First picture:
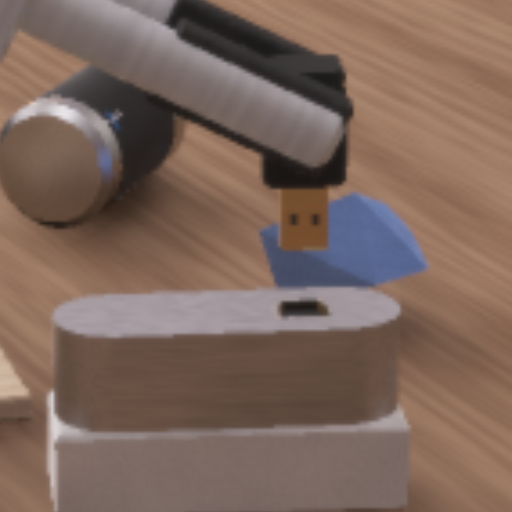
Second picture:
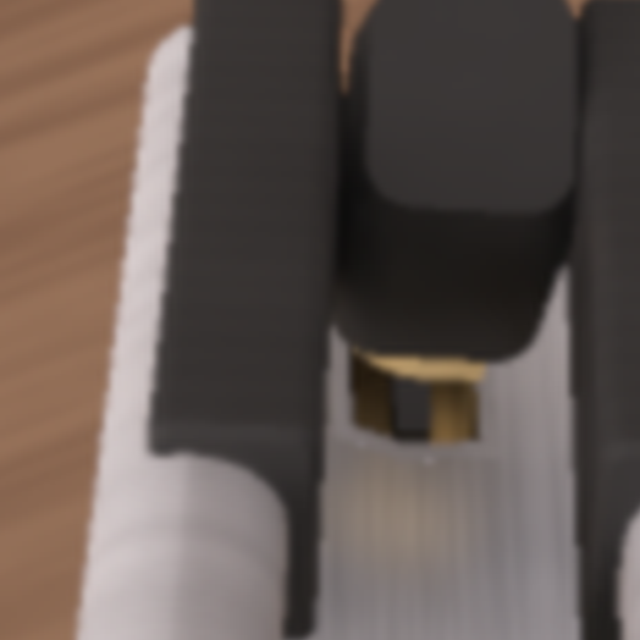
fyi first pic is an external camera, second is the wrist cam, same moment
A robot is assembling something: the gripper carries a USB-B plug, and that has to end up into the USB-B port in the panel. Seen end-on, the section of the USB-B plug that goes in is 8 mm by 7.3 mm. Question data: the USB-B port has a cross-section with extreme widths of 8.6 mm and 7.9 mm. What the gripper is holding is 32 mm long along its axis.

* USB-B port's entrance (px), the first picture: [302, 308]
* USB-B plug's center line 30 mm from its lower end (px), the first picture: [304, 76]
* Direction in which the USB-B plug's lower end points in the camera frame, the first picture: [0.06, 0.91, 0.41]
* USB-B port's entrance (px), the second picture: [412, 377]
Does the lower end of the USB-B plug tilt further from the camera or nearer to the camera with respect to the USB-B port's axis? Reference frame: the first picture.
Further
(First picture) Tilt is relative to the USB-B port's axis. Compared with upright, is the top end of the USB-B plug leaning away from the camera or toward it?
toward
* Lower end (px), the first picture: [303, 242]
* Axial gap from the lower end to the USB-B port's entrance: 12.0 mm
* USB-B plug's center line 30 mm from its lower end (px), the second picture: [468, 108]
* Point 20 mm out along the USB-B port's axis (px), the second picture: [423, 260]
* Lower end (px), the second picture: [419, 311]
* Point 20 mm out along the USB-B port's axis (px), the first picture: [304, 198]
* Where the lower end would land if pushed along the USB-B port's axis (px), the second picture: [412, 378]
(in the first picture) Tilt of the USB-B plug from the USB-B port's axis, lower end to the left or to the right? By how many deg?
Right, 1°
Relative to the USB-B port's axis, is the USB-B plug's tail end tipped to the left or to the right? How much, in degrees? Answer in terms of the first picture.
Left, 1°
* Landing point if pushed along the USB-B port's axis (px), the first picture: [302, 308]
